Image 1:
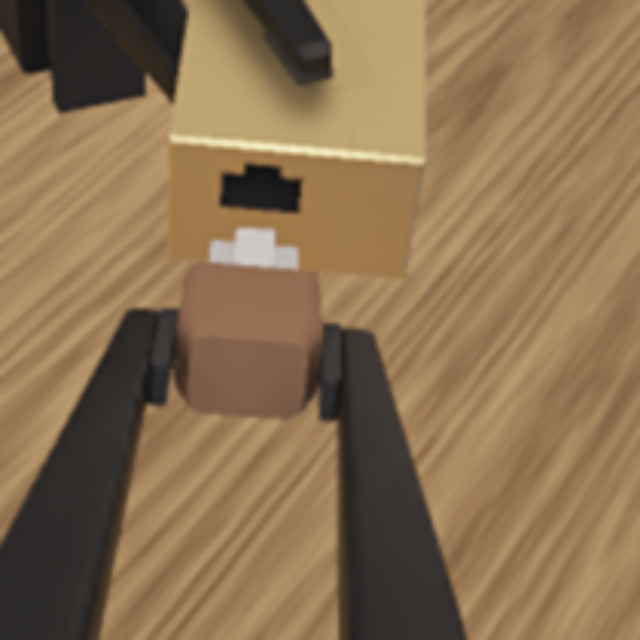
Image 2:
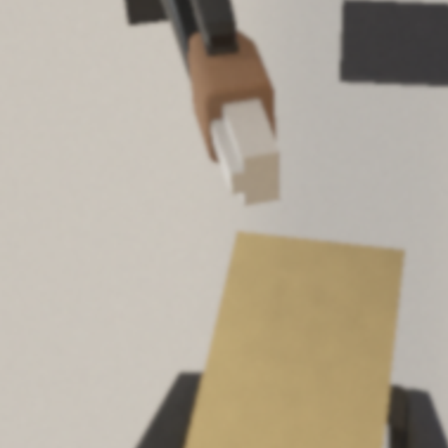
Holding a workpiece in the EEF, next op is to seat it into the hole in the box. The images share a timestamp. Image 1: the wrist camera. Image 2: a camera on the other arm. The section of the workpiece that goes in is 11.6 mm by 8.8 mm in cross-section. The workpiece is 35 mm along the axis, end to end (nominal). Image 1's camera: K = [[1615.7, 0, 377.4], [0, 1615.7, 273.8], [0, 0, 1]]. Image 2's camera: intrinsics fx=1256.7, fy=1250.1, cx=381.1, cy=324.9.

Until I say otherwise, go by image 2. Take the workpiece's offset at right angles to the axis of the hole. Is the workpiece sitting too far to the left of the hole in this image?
Yes
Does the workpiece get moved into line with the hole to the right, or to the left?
right
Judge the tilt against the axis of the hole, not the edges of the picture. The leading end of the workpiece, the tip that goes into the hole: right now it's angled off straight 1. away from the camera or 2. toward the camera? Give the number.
2
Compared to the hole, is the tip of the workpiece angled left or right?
Right.
